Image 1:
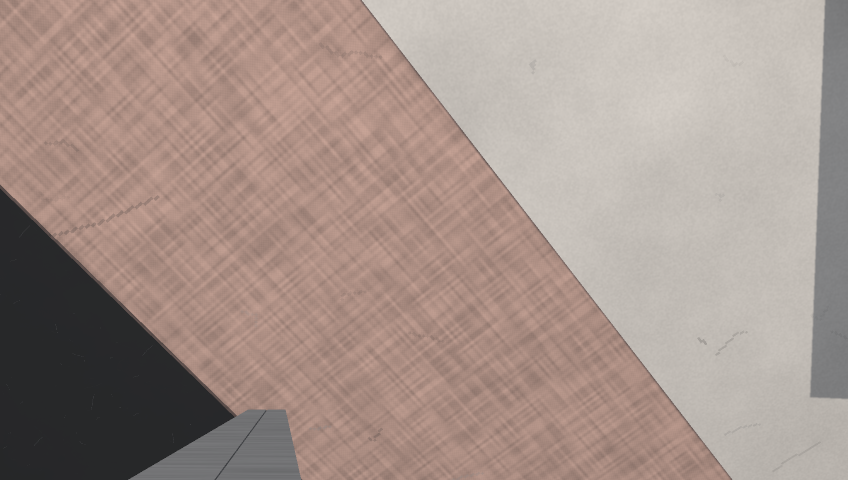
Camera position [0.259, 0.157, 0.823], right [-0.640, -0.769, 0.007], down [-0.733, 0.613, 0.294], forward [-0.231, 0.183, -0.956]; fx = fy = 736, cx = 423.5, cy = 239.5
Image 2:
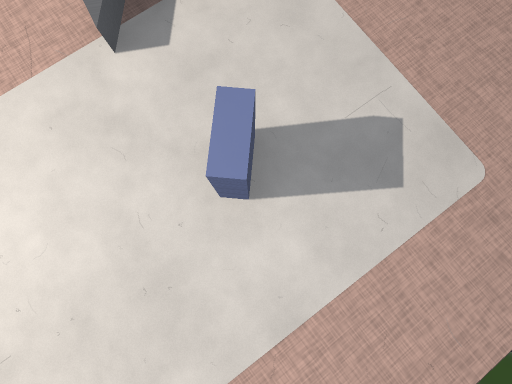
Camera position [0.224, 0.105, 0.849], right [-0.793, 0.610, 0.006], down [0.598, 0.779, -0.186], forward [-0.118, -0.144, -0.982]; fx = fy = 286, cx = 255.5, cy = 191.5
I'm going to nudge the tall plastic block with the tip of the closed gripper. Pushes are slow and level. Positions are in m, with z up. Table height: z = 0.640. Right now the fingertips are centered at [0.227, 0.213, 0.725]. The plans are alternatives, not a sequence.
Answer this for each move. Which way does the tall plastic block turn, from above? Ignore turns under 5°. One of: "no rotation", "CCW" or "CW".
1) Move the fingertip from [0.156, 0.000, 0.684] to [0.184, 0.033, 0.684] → no rotation
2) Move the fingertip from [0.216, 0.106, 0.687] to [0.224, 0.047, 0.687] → CW
